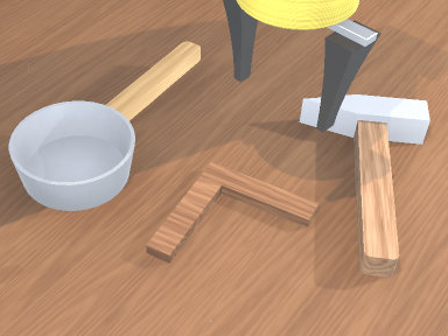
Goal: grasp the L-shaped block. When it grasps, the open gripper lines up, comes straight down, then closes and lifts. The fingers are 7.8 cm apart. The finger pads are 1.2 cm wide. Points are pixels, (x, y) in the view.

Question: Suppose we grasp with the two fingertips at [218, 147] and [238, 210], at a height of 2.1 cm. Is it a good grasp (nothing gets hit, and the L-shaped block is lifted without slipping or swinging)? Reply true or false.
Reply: false
